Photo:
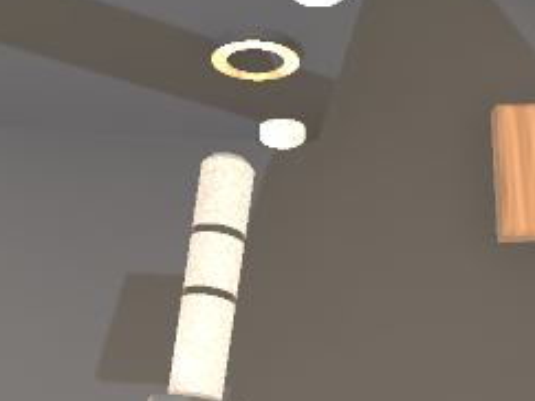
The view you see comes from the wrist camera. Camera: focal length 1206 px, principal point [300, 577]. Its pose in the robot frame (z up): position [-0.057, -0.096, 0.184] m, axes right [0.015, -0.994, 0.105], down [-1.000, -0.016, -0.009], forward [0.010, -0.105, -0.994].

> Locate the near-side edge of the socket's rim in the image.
[256, 48]
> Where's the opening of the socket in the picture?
[255, 61]
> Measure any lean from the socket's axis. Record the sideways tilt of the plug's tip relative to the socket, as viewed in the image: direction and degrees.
Right, 7°
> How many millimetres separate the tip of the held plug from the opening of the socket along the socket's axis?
12 mm
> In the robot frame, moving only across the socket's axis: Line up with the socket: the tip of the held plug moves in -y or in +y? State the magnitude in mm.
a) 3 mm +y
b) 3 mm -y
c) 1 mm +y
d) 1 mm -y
b
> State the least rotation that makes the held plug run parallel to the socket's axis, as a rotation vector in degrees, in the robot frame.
[0, -3, 7]
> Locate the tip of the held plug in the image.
[229, 160]
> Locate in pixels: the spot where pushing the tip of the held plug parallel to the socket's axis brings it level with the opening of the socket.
[230, 60]
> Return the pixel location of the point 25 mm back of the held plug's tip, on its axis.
[199, 364]
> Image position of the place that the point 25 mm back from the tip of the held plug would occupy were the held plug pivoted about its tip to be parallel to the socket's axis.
[225, 368]
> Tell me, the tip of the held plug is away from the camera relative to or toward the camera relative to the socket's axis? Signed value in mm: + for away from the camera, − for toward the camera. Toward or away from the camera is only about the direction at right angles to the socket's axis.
0
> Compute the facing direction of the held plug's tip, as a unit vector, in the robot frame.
[0.99, -0.13, -0.05]
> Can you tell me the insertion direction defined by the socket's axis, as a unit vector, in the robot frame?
[1.00, 0.00, 0.00]
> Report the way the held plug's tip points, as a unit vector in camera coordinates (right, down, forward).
[0.14, -0.99, 0.07]
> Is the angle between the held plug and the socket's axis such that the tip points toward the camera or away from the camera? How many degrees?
Away, 3°
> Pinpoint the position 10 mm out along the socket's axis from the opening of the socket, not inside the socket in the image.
[254, 143]
